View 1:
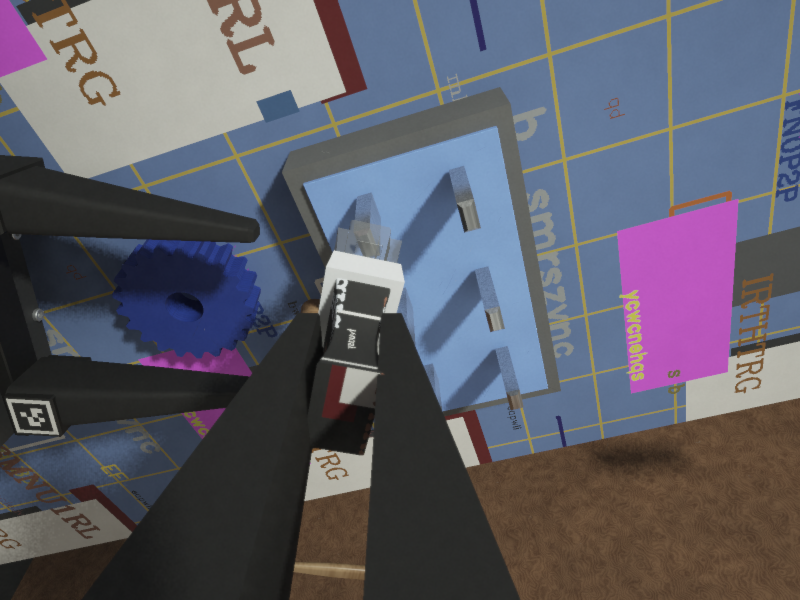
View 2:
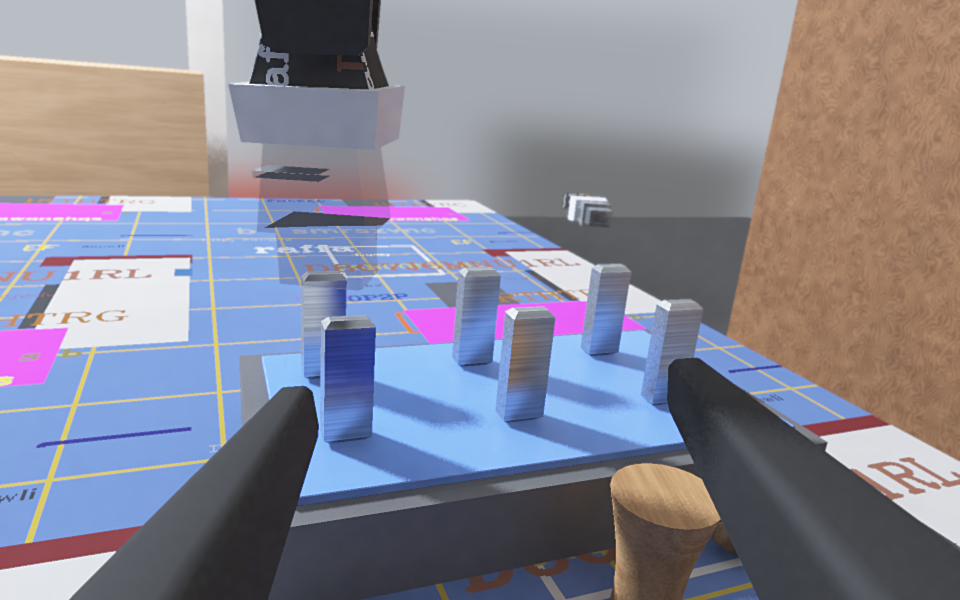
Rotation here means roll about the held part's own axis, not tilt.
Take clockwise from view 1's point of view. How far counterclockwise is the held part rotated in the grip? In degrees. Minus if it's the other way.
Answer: -13
